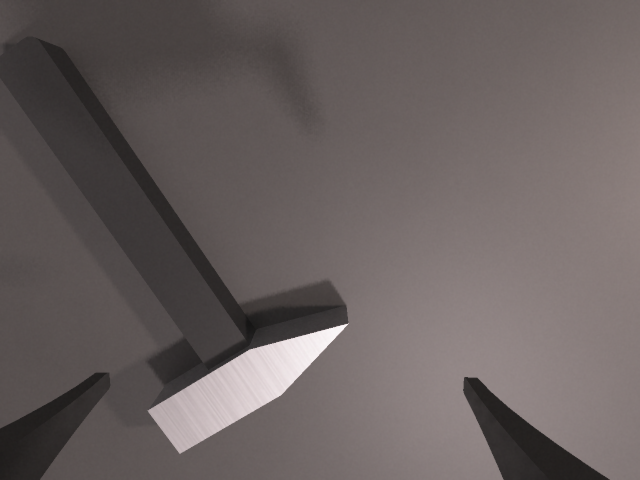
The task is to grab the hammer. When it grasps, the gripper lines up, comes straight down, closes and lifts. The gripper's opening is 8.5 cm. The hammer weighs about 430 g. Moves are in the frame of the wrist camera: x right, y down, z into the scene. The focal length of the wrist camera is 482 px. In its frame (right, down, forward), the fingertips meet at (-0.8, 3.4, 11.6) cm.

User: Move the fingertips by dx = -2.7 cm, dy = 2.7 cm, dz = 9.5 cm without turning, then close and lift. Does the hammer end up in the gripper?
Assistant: No.

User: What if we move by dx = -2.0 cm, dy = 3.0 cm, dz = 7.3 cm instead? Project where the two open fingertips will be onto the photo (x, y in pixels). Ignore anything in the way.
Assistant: (141, 402) and (357, 405)

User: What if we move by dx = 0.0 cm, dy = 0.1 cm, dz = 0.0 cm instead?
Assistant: (111, 383) and (464, 387)

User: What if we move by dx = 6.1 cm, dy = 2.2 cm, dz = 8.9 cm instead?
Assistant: (344, 371) and (545, 374)

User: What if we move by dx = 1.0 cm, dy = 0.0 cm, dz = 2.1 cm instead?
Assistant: (176, 358) and (477, 362)
